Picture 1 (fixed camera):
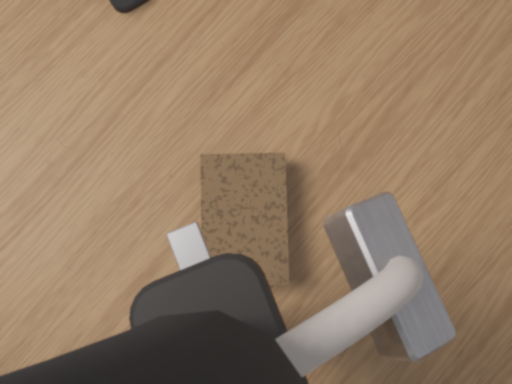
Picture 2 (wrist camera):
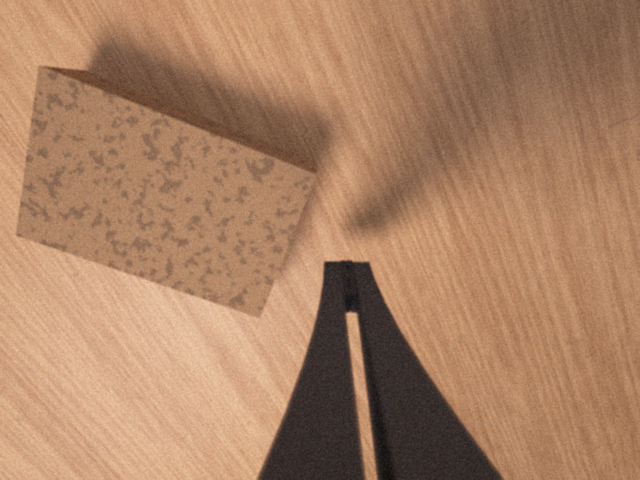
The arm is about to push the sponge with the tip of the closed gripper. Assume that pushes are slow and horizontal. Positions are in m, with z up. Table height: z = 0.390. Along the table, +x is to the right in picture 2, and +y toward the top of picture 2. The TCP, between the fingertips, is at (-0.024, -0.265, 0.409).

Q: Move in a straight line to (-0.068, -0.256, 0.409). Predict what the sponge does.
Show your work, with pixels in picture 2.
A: The push goes from (346, 267) to (234, 247).
In picture 2, it goes mostly left.
The center of mass is at (174, 197). Projected to the push's height, it's at (169, 200).
The push's line passes below the center of mass.
Pushing left, below the center of mass, turns it clockwise.
Answer: It slides, and turns clockwise by about 10° (seen from above).
